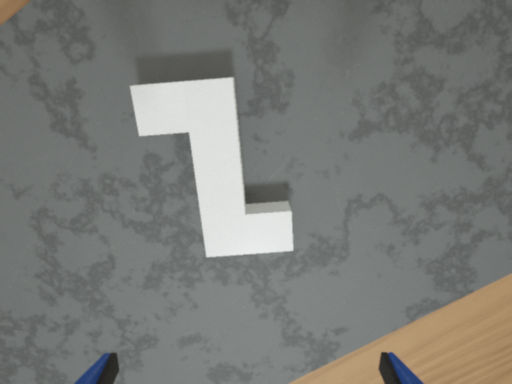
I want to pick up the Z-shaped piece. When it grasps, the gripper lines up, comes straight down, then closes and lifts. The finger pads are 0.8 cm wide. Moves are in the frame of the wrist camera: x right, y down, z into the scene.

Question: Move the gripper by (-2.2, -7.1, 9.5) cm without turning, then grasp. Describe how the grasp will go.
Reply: It's held firmly, and lifts cleanly.

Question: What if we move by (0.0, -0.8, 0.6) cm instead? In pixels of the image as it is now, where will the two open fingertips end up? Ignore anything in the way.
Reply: (124, 334) and (374, 333)

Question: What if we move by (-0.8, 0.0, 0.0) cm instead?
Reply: (98, 359) and (359, 359)

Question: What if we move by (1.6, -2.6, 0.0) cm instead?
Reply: (162, 290) and (422, 290)

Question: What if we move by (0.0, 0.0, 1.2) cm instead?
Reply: (130, 346) and (369, 346)
